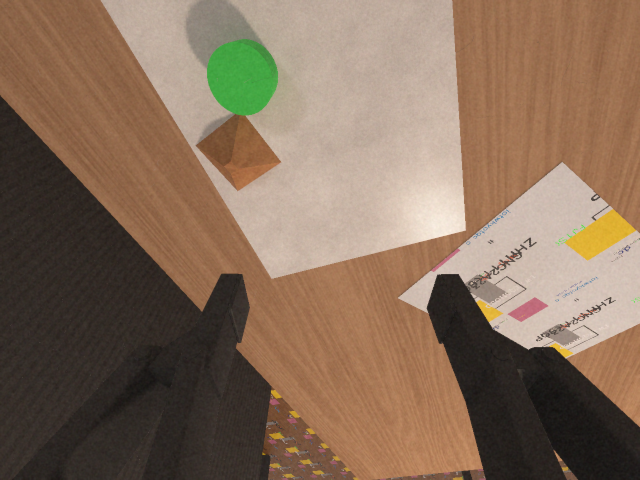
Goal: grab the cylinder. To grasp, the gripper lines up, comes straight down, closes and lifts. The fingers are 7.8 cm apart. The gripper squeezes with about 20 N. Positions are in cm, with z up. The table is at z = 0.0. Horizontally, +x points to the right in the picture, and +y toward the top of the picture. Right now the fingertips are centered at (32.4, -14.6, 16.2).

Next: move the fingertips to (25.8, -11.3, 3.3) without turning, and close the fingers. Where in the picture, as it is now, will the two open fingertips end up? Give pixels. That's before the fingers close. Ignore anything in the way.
(183, 121) and (294, 121)

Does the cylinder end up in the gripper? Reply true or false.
false

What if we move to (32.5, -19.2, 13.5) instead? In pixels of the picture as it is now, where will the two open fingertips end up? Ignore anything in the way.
(269, 310) and (402, 310)

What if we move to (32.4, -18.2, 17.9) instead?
(250, 375) and (424, 376)
